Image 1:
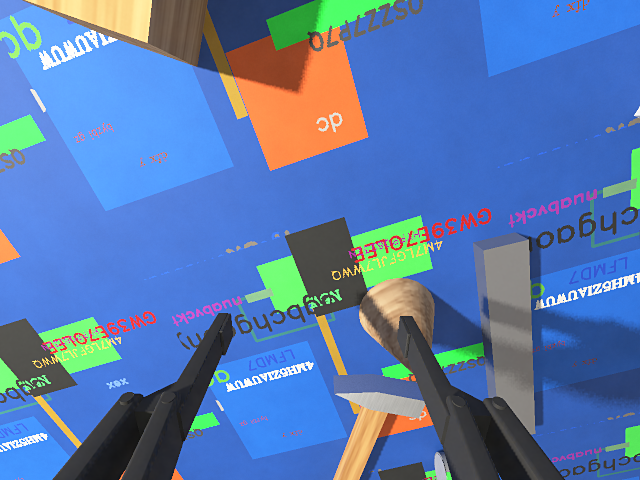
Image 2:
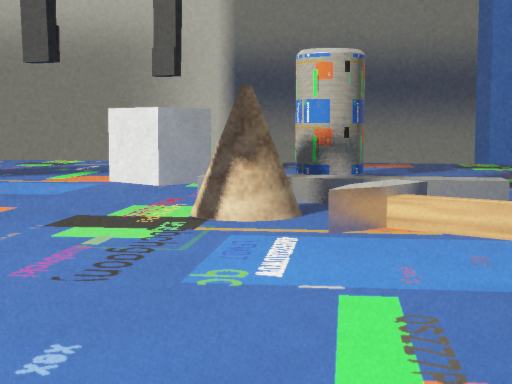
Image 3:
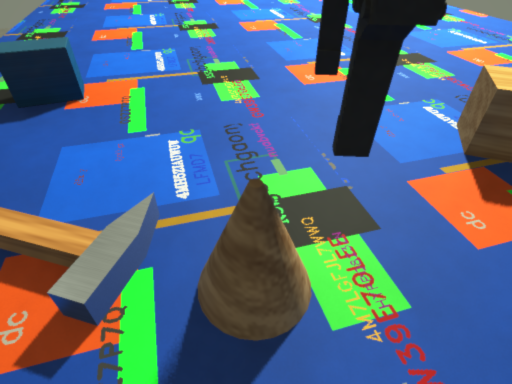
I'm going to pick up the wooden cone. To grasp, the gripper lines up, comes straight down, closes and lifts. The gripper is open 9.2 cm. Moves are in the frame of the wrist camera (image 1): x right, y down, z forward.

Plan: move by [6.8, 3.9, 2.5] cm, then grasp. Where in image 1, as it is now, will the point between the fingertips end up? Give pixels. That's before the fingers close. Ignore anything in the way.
[423, 376]

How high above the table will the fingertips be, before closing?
6.8 cm

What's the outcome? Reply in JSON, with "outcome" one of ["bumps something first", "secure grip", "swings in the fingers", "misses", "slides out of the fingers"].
{"outcome": "secure grip"}
